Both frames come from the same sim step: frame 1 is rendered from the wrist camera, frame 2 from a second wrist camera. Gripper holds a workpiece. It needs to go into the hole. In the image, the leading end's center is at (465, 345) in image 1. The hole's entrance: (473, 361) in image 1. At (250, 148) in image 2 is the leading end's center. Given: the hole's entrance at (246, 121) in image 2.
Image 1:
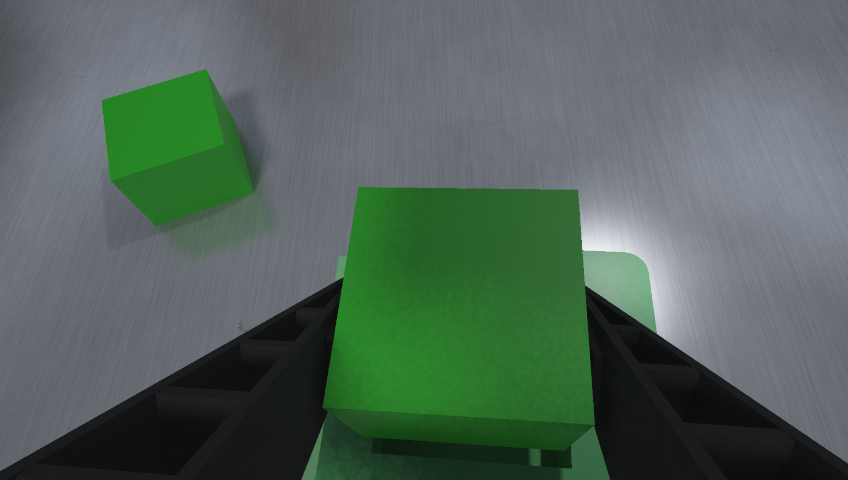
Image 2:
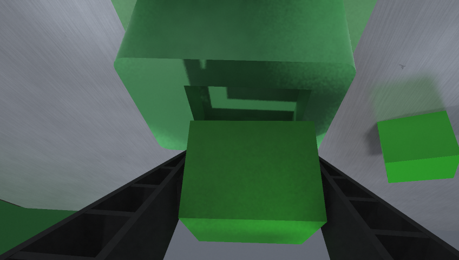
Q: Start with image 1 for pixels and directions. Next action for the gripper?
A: Tilt the workpiece's tail end 2 deg to the right, pivoting on its leading end. Move the workpiece 2.4 mm to the right. Then guide it straight in.
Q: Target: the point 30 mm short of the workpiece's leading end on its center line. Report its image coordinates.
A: (461, 301)
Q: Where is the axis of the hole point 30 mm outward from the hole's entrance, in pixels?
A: (477, 325)
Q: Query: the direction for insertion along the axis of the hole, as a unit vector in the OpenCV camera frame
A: [0.05, 0.47, 0.88]
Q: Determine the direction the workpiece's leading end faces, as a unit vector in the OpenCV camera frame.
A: [0.09, 0.47, 0.88]
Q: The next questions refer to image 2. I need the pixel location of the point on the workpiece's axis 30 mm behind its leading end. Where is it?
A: (250, 216)
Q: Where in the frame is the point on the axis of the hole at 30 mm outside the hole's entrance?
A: (242, 182)
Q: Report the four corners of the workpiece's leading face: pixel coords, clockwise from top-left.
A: (190, 120), (314, 121), (295, 168), (205, 167)
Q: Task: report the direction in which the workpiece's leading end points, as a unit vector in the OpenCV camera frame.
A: [0.04, -0.87, 0.50]
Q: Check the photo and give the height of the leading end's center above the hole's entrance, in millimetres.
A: 13.9 mm
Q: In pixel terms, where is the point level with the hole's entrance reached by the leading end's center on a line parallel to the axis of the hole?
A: (251, 121)
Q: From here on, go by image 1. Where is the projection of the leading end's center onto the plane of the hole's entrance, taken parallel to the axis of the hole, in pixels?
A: (464, 360)
